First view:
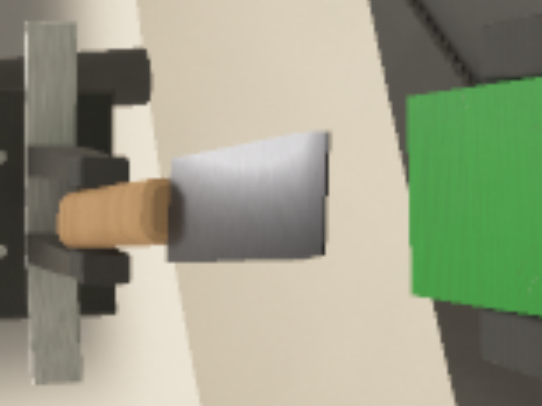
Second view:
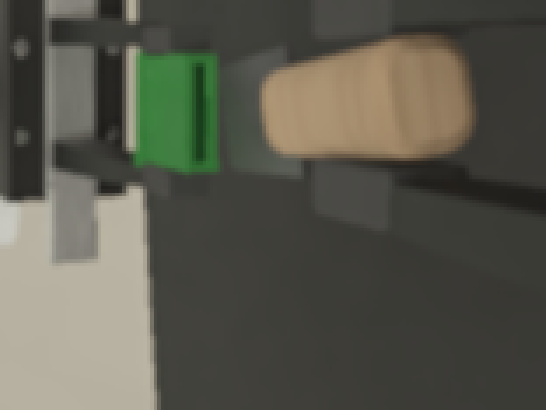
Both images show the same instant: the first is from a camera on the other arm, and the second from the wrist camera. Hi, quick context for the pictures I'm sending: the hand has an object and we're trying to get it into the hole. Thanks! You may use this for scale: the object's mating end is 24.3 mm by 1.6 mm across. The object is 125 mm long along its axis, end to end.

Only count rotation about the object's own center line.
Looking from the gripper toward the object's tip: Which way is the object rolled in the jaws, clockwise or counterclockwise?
Counterclockwise
